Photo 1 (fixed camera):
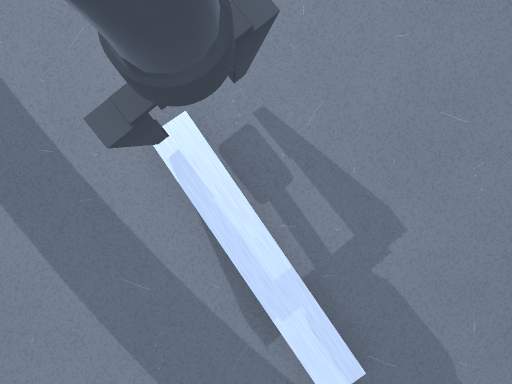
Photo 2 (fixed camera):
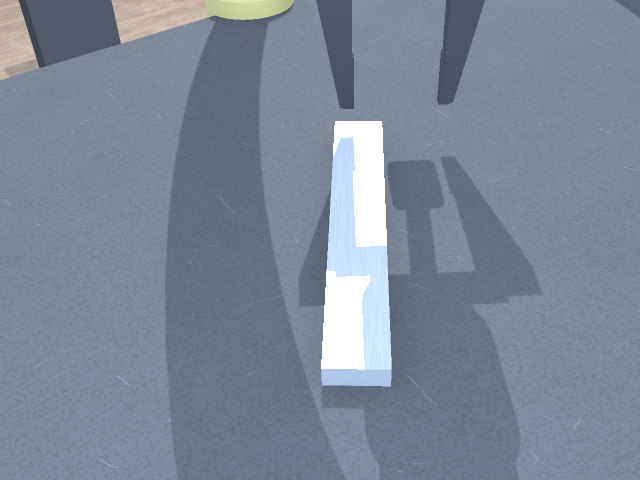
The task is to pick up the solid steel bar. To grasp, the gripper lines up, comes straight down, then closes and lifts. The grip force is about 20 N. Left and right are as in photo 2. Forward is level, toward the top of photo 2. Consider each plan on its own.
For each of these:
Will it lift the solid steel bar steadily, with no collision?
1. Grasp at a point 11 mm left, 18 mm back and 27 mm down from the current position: No
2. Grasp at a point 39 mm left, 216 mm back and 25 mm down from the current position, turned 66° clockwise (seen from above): No
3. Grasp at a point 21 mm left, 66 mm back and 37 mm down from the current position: No
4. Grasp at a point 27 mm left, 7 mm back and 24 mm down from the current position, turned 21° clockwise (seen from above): No
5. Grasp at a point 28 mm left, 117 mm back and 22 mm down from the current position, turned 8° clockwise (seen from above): Yes
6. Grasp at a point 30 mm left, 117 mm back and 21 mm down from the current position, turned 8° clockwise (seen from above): Yes
